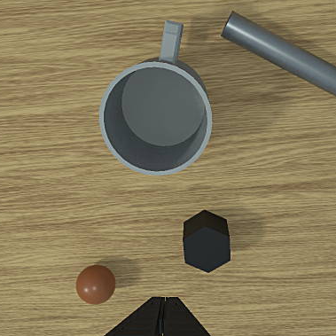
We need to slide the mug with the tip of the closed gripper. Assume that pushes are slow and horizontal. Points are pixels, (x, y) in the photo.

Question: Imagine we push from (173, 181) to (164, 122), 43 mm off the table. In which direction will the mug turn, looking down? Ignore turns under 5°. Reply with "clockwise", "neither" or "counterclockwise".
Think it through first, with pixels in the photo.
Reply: In the photo, it goes mostly up.
The center of mass is at (161, 104).
The push's line passes through the center of mass.
Pushing up, through the center of mass, slides it with almost no turn.
Answer: neither
